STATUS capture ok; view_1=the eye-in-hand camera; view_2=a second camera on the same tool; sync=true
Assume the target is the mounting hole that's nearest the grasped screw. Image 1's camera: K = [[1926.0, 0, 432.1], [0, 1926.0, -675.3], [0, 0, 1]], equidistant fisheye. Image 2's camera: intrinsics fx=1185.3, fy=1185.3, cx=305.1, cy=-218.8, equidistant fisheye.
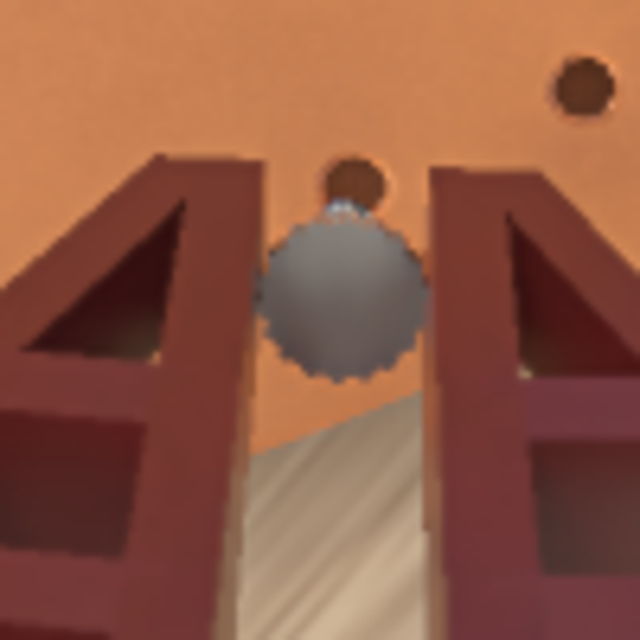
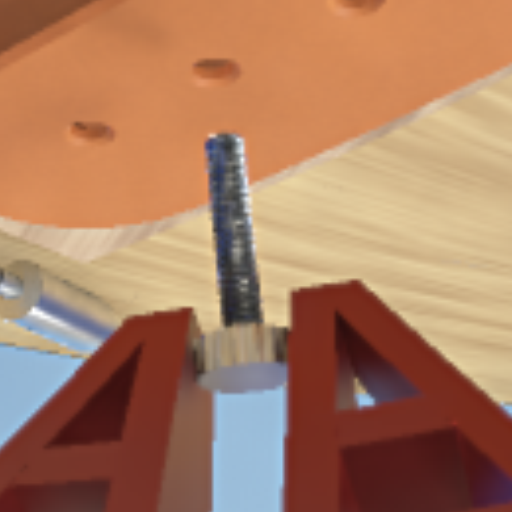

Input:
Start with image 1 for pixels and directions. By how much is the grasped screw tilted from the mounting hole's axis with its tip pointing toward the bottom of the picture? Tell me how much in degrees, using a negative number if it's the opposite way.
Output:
0.0
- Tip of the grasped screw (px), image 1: (345, 226)
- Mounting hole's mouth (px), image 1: (355, 189)
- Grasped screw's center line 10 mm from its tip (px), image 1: (344, 263)
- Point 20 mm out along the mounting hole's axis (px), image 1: (354, 255)
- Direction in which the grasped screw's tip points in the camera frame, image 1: [-0.04, 0.29, 0.96]
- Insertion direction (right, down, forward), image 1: [-0.04, 0.29, 0.96]
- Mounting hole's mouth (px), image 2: (214, 73)
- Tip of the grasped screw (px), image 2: (223, 140)
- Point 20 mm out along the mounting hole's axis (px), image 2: (237, 308)
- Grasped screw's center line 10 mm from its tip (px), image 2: (236, 261)
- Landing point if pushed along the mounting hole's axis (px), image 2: (216, 65)
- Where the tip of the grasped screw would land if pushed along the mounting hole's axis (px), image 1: (346, 206)
